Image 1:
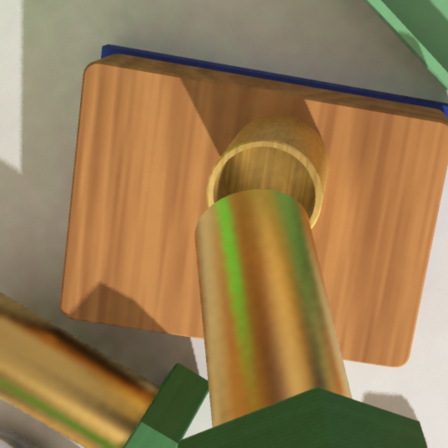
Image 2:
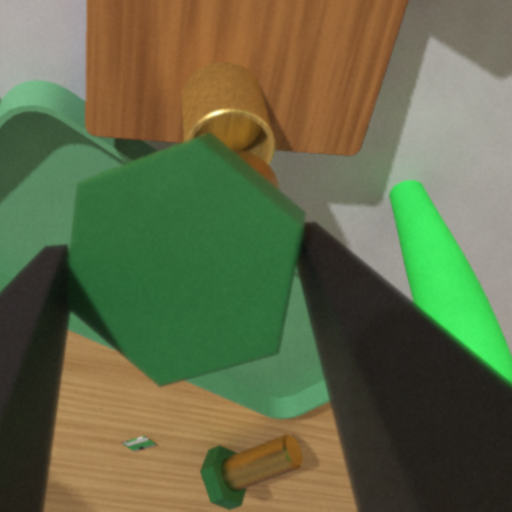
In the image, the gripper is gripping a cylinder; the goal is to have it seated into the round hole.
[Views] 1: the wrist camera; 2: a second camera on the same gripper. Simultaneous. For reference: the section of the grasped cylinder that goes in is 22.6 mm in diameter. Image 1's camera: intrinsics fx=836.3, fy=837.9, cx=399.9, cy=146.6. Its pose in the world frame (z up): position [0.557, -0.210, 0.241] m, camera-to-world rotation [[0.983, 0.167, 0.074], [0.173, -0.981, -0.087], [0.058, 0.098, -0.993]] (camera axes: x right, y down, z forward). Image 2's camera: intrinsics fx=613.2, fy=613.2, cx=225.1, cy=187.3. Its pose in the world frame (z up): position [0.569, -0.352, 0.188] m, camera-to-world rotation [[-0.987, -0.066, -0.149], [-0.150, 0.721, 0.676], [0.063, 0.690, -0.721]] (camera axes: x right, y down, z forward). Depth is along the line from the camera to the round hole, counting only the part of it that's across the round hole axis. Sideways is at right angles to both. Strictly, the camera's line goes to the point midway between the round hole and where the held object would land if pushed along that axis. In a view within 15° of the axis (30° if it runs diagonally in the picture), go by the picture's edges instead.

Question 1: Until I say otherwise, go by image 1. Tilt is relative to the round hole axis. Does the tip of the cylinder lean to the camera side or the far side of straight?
It leans to the camera side, by 20°.
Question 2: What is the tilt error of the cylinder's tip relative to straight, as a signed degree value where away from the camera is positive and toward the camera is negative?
-20°
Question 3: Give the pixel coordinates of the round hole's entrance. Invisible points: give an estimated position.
(264, 196)
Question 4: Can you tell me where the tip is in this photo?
(251, 224)
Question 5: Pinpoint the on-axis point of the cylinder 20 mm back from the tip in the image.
(264, 301)
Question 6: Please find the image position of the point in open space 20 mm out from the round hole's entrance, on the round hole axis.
(252, 224)
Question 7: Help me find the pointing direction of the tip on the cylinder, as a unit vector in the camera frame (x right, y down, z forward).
[-0.25, -0.62, 0.74]
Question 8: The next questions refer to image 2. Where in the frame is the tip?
(237, 192)
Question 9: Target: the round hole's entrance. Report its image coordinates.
(230, 150)
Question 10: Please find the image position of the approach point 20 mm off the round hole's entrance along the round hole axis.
(236, 192)
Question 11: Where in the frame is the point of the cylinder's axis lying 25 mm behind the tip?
(220, 213)
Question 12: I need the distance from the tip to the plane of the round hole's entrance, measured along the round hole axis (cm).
2.03
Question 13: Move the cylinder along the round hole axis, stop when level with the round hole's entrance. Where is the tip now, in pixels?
(230, 149)
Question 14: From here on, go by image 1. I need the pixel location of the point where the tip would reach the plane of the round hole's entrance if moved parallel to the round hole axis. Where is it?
(264, 196)
